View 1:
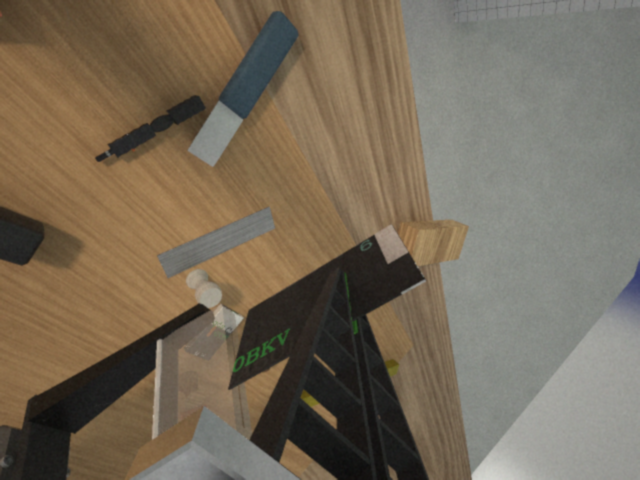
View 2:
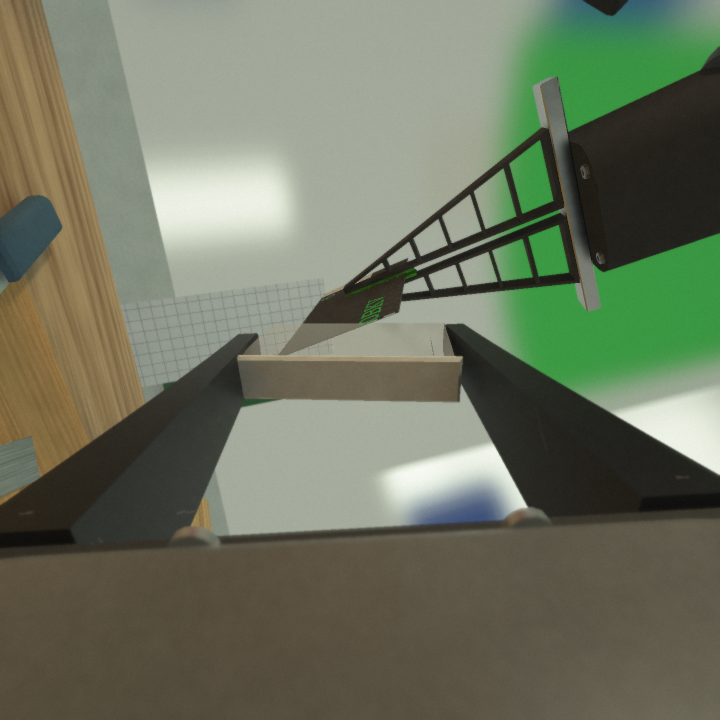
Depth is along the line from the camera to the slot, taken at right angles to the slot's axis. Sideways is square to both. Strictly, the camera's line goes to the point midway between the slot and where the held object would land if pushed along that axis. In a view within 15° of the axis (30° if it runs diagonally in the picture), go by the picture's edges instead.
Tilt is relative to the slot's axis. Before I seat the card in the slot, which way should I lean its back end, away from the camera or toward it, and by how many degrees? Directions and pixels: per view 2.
Away from the camera, by 6 degrees.
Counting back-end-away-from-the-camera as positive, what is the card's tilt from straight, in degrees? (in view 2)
-6 degrees
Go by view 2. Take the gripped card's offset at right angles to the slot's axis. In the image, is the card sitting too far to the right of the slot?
No
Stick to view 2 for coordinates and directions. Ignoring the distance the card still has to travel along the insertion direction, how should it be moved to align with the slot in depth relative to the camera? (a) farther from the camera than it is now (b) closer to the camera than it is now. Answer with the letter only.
b
